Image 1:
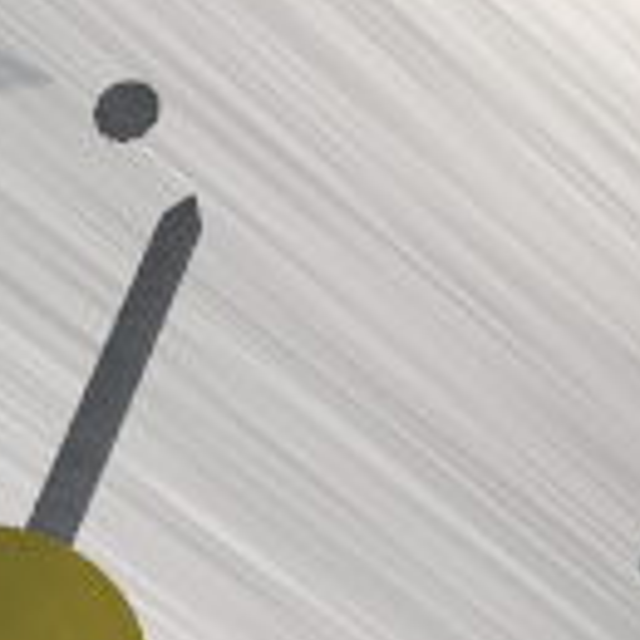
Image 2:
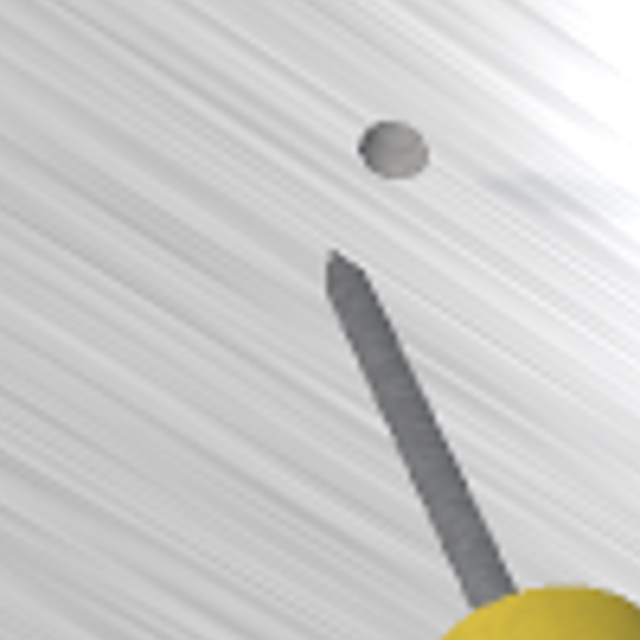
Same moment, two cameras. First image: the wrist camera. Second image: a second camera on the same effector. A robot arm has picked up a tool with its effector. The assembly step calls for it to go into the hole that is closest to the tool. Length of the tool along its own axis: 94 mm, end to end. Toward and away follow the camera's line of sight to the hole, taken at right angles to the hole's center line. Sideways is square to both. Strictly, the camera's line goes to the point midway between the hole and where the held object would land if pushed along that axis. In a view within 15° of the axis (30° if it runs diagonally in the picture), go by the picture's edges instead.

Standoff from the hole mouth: 9.1 mm
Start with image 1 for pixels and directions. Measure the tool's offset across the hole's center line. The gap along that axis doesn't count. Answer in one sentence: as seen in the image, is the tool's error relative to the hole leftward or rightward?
Its error is rightward.
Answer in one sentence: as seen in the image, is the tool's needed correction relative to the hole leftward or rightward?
Its needed correction is leftward.
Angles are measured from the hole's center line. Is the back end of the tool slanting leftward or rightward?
It slants leftward.
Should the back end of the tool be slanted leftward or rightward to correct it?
It should be slanted rightward.
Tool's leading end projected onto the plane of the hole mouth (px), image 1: [156, 109]
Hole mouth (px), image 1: [127, 111]
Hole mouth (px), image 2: [394, 151]
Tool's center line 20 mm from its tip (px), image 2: [438, 480]
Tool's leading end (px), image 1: [192, 196]
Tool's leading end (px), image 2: [332, 253]
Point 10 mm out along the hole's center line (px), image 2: [361, 262]
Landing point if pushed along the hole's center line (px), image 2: [363, 152]
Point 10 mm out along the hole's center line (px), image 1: [165, 206]
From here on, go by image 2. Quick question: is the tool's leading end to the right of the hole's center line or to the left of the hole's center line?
Left
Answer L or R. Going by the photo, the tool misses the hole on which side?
L
